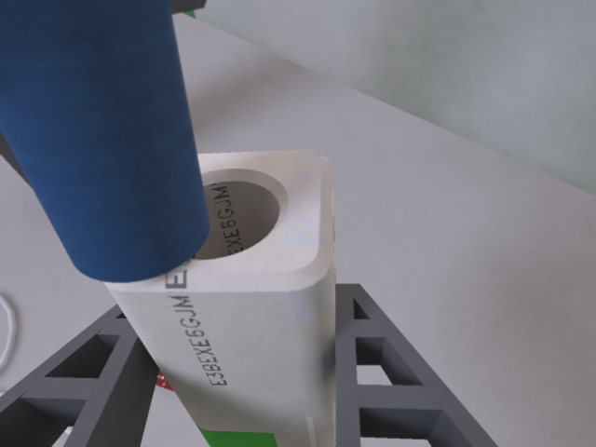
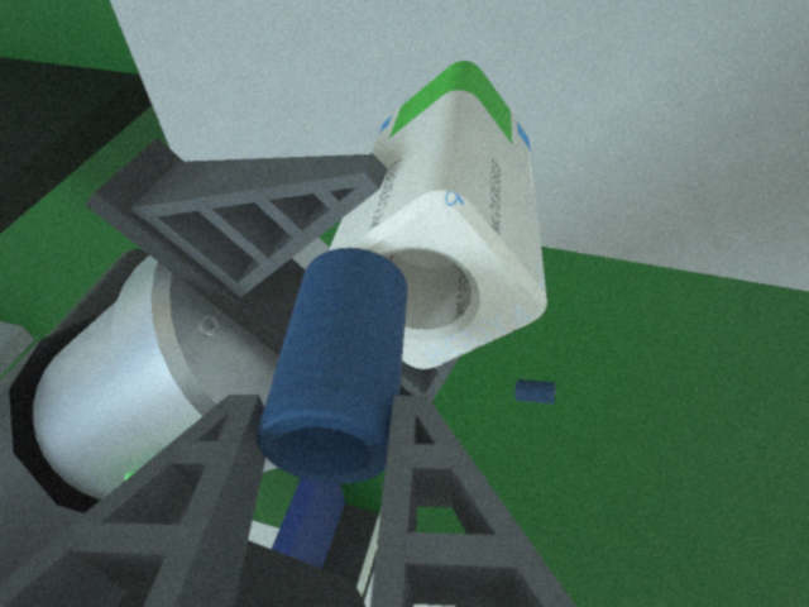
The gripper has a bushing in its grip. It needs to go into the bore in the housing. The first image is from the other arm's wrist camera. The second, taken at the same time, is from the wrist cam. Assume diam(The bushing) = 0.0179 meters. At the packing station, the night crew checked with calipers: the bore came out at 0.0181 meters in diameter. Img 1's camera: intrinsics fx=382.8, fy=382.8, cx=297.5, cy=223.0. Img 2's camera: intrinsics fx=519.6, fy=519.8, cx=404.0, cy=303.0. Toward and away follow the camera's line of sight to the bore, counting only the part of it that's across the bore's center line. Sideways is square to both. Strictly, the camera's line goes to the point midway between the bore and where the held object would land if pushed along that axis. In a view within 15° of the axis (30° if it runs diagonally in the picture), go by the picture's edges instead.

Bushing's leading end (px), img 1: (142, 232)
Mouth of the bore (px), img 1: (217, 208)
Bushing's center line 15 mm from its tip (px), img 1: (107, 129)
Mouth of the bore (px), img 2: (418, 297)
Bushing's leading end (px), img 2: (355, 288)
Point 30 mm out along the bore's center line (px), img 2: (391, 446)
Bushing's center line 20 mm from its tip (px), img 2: (337, 384)
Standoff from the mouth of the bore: 1.5 mm
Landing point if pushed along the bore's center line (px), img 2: (357, 283)
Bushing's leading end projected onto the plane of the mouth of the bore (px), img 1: (146, 240)
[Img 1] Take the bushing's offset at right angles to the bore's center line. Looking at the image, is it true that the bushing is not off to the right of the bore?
Yes
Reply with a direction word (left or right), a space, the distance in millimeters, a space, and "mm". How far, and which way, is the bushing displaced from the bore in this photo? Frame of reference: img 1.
left 10.7 mm
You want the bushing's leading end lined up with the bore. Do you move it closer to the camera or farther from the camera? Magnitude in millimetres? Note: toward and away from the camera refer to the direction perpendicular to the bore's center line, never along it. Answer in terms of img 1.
1.7 mm farther
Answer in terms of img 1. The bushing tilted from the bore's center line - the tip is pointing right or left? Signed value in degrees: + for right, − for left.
-5
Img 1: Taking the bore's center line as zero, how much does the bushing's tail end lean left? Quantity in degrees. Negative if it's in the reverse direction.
-5
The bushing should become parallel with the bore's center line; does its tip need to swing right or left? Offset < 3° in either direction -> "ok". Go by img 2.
Right
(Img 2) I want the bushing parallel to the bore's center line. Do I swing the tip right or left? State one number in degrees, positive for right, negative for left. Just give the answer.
+5
